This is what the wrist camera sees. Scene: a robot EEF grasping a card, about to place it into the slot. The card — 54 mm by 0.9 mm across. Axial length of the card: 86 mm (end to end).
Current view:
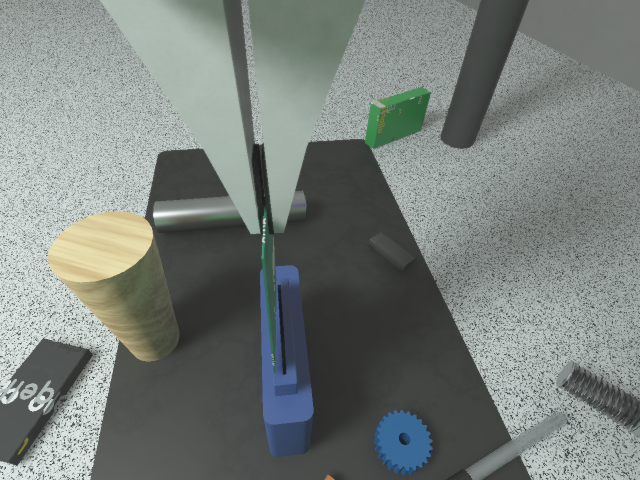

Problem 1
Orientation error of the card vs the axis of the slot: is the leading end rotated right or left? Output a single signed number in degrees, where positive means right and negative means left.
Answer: 0
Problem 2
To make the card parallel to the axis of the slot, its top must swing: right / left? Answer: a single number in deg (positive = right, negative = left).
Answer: 0
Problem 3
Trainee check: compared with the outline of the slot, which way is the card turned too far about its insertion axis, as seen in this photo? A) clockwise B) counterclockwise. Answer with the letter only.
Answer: A
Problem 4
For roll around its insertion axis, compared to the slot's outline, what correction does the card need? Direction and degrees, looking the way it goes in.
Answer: Counterclockwise 3°
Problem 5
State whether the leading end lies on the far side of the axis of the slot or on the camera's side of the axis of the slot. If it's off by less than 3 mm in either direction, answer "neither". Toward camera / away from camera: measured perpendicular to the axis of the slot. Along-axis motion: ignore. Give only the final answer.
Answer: neither
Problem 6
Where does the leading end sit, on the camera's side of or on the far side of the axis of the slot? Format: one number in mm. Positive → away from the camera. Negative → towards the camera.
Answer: -1
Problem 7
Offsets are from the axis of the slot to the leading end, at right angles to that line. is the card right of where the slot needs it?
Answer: no
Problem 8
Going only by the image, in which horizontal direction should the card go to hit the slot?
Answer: Rightward
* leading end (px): (275, 324)
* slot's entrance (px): (281, 325)
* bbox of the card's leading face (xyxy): [273, 285, 276, 370]
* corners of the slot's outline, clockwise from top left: (277, 286), (280, 285), (286, 372), (283, 372)
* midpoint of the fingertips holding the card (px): (267, 225)
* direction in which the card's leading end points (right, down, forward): [-0.03, 0.69, 0.72]
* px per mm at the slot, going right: 1.9
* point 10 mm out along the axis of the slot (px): (281, 315)
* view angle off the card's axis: 31°
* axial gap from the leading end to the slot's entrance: 3 mm
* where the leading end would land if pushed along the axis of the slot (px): (275, 327)
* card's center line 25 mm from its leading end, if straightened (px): (273, 297)
